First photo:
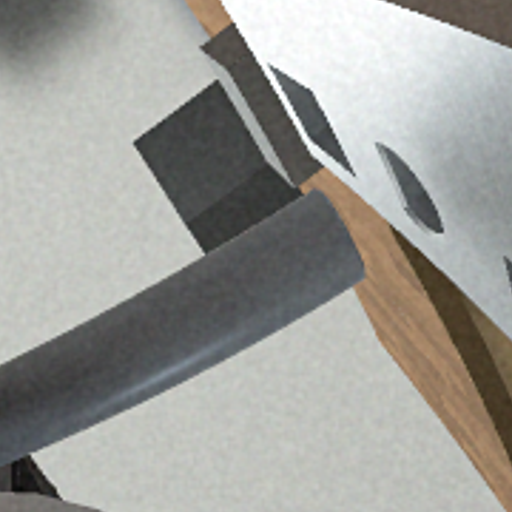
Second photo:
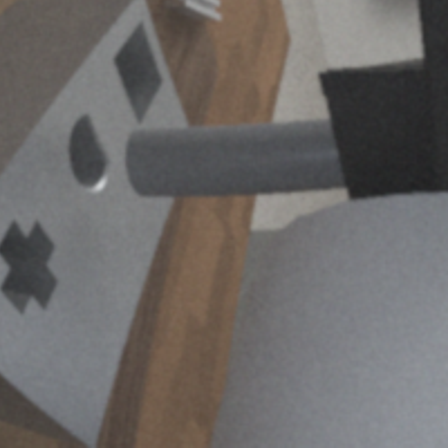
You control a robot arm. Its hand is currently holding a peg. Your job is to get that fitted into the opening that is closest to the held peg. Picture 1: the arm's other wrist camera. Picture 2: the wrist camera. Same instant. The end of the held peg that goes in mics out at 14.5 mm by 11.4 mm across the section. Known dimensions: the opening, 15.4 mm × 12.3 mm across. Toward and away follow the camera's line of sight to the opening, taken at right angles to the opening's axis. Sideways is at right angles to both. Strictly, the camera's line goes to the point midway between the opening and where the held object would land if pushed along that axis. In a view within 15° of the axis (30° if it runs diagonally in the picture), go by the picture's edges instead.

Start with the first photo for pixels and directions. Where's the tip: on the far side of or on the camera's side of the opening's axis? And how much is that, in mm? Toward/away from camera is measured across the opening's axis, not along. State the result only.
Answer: camera's side, 1.4 mm
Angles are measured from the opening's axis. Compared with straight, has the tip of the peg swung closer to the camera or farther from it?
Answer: closer
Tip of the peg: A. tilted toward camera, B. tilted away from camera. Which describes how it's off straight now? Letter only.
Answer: A
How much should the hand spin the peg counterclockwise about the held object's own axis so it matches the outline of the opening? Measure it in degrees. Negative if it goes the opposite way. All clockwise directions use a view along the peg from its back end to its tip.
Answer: 0
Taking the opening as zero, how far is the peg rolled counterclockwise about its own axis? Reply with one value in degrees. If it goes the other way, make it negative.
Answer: 0
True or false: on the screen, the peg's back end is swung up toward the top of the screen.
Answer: True
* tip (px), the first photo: (342, 231)
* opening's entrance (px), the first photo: (408, 192)
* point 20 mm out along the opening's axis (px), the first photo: (297, 277)
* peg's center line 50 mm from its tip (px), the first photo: (38, 398)
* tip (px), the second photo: (138, 162)
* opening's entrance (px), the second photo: (90, 153)
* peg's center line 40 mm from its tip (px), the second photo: (327, 154)
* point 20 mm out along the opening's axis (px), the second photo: (172, 155)
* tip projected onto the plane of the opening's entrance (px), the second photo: (93, 160)
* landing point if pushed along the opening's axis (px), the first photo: (404, 182)
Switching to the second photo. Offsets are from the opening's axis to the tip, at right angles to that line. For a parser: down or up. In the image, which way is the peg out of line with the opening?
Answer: down
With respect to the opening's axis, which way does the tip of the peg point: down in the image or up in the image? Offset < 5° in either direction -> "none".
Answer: none
